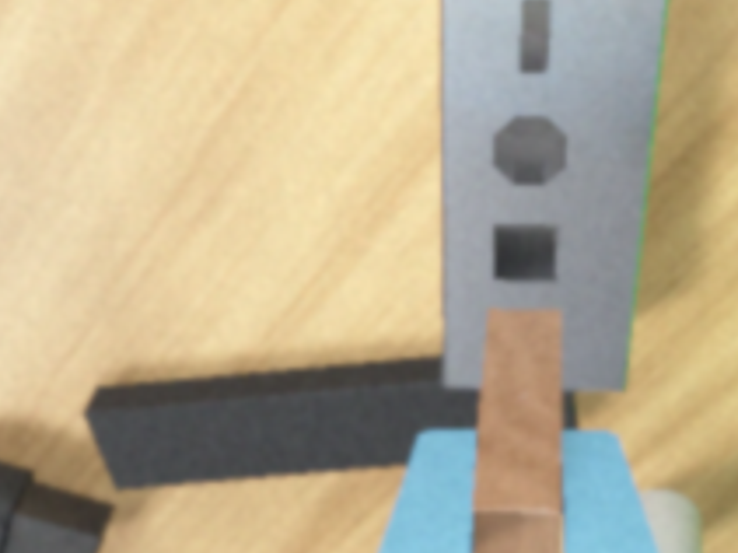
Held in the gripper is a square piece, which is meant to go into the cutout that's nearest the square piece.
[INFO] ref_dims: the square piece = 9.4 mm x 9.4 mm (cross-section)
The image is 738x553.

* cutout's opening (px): (526, 253)
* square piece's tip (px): (524, 336)
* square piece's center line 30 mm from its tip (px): (517, 513)
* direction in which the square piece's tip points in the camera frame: [0.03, -0.65, 0.76]
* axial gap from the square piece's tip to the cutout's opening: 29.4 mm
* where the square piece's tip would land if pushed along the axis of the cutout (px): (523, 226)
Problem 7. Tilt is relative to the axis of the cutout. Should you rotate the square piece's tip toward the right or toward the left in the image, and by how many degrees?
Toward the left, 1.9°
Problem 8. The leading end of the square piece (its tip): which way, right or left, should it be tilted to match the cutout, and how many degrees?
Left, 1.9°
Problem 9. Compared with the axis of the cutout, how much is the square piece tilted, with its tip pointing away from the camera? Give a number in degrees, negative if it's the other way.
-6.0
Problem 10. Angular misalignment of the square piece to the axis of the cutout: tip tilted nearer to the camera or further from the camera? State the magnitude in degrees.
nearer, 6.0°
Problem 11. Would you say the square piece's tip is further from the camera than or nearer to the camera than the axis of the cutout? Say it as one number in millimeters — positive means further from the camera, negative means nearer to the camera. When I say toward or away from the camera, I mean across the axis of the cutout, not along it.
-4.8
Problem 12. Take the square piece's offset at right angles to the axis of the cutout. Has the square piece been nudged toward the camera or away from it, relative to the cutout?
Toward it
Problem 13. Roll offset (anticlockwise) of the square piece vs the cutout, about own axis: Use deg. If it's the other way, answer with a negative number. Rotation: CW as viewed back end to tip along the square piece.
1.9
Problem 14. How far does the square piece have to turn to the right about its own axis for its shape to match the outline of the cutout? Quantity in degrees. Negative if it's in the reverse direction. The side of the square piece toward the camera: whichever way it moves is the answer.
1.9
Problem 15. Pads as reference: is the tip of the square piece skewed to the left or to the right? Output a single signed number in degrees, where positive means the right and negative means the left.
1.8
